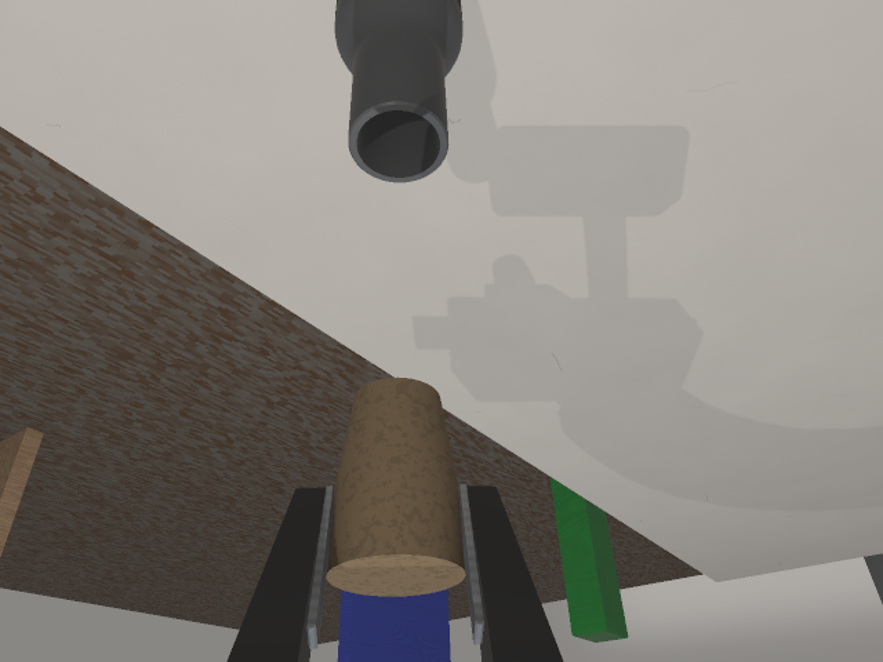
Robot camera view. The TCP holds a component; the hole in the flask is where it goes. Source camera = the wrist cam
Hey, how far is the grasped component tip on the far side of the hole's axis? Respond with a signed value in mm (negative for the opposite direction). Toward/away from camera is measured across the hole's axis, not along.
1.0

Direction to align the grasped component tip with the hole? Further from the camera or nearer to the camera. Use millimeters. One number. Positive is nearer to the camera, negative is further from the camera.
1.0

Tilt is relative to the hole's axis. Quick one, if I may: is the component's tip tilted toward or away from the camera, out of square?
Away

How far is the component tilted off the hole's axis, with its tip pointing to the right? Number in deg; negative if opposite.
0.1

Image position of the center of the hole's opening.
(398,145)

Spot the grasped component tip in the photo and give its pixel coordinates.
(397,401)

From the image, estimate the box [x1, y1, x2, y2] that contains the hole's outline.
[356, 110, 440, 177]

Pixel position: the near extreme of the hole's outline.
(398,110)

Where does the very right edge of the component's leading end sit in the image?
(440,401)

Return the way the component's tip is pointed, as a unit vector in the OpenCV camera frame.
[-0.03, -0.80, 0.61]

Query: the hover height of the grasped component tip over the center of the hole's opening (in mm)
60.3

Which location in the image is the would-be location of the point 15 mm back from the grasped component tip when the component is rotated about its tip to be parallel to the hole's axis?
(397,492)

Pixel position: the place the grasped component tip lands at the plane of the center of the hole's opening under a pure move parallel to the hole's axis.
(398,149)
